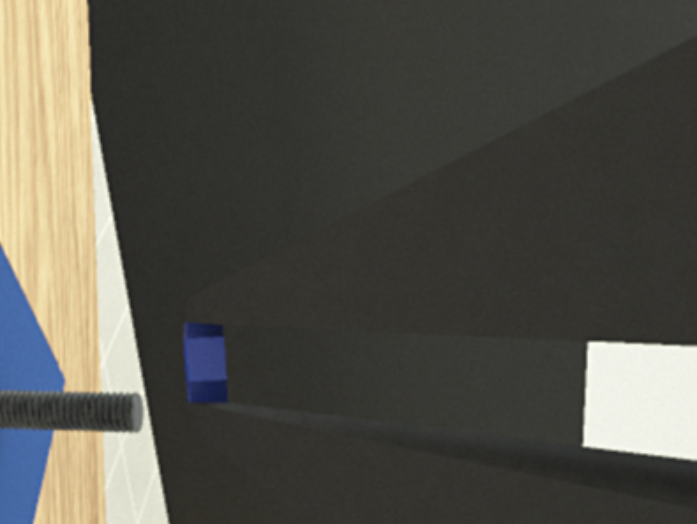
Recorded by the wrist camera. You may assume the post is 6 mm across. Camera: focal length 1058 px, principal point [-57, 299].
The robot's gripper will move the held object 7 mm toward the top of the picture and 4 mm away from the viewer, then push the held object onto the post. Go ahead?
No. That move goes the wrong way. Swing the held object's back end 3° toward the bottom of the picture and 11° toward the viewer, pivoting on its leading end. Move the held object 7 mm toward the bottom of the picture and 4 mm away from the viewer. Then guide it straight on.

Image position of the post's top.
[138, 412]

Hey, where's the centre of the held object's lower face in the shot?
[186, 363]

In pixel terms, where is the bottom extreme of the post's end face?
[138, 433]

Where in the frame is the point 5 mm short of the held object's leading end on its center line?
[224, 361]

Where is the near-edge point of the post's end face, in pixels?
[133, 413]

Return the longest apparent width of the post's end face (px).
41 px

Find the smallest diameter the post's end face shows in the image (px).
11 px

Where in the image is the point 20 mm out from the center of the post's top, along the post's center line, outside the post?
[286, 416]

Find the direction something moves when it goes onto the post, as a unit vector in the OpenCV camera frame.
[-0.90, 0.02, 0.43]

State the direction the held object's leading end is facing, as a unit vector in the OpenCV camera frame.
[-0.97, 0.06, 0.25]

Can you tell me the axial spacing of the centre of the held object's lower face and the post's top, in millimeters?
8 mm

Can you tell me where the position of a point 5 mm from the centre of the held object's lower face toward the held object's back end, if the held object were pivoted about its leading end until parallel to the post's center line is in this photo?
[224, 363]

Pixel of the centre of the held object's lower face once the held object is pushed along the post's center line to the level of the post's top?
[130, 363]
